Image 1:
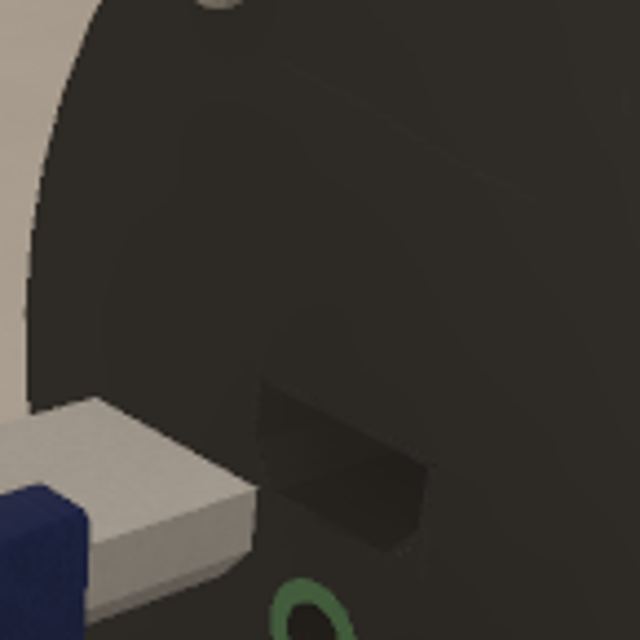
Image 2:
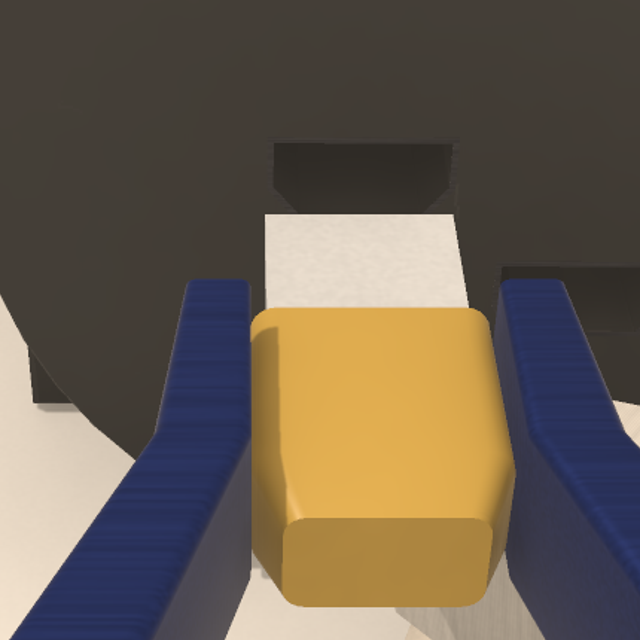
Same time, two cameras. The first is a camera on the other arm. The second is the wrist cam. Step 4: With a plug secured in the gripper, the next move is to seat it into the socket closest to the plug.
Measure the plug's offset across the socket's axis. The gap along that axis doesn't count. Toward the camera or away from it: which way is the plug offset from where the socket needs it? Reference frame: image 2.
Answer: Toward
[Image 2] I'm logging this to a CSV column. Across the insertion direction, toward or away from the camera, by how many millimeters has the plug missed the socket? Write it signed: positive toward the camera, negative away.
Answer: 2.2
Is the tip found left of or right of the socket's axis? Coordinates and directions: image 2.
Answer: Left
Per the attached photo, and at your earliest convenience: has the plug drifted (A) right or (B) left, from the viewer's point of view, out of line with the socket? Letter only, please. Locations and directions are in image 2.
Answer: B
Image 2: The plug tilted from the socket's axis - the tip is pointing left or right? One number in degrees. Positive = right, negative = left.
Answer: 0
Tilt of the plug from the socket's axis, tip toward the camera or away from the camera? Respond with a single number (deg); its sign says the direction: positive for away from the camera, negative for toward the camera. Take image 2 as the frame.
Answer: 0
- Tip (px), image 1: (171, 490)
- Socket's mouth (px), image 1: (334, 472)
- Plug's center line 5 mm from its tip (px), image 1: (119, 507)
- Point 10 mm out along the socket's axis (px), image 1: (241, 503)
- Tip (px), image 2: (357, 248)
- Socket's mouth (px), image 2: (361, 179)
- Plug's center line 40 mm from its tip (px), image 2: (383, 534)
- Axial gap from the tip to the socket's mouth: 16.0 mm
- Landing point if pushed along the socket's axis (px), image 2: (350, 162)
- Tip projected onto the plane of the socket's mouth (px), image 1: (326, 442)
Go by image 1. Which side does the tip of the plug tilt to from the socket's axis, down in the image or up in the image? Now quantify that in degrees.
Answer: 0 deg
